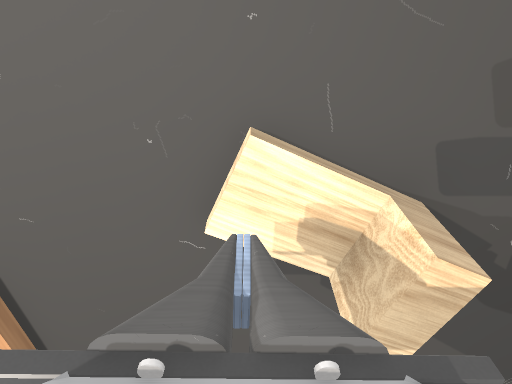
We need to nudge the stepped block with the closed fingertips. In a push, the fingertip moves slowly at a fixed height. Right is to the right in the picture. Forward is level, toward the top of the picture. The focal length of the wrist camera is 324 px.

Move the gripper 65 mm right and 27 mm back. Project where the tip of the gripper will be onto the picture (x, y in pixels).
[413, 304]

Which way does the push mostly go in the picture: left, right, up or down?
right

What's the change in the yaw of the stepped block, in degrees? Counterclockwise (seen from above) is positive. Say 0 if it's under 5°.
0

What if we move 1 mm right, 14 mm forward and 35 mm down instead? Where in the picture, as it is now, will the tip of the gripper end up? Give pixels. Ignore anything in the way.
[246, 168]

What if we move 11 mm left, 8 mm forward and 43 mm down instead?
[220, 173]

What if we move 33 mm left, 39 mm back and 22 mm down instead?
[173, 287]
